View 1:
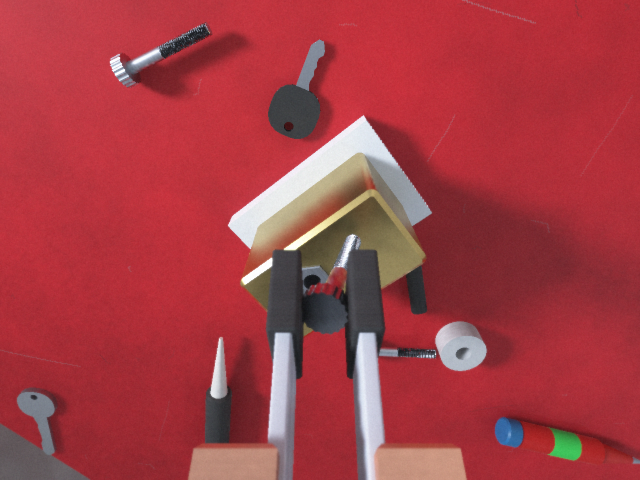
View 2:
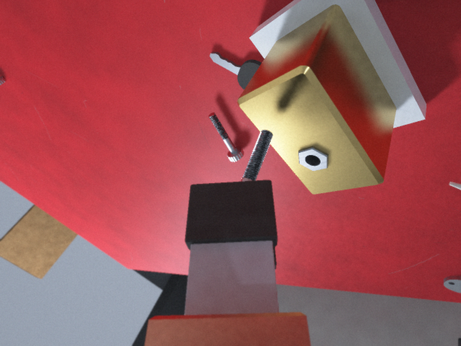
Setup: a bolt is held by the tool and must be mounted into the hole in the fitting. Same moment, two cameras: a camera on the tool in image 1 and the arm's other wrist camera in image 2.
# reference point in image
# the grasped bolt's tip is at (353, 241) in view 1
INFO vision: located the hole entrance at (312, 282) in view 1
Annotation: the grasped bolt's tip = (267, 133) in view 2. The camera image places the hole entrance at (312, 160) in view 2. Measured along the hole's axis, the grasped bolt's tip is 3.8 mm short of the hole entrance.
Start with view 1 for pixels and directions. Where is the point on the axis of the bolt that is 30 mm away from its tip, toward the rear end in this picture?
(331, 293)
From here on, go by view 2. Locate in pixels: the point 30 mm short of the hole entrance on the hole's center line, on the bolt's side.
(289, 223)
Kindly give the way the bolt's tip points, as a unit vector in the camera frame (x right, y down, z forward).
[0.36, -0.87, 0.34]
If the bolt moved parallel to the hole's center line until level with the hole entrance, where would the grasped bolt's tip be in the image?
(270, 126)
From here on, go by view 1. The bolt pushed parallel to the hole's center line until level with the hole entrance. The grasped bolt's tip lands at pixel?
(352, 236)
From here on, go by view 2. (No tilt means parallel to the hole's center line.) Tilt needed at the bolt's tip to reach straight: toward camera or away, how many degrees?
Away, 14°
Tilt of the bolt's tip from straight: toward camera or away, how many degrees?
Toward, 14°
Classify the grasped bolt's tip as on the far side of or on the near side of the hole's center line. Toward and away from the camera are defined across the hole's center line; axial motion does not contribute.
near side
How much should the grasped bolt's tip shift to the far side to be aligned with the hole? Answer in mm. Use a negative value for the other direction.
8.7
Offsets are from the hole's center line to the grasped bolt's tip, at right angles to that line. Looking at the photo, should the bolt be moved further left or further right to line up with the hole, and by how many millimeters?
Further right, 19.9 mm
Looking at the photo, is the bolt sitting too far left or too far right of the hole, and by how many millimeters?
Too far left, 19.9 mm
